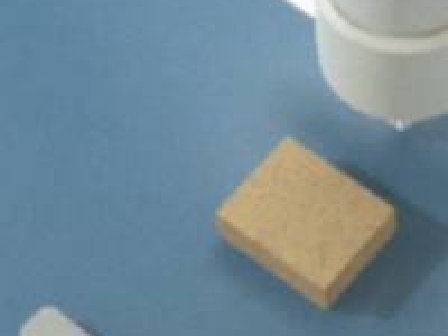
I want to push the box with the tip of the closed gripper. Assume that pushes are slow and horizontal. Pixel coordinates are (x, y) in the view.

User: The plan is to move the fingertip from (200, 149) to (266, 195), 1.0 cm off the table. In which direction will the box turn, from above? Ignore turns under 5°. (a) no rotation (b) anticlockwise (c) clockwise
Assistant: a

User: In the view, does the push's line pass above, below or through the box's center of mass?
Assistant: Through it
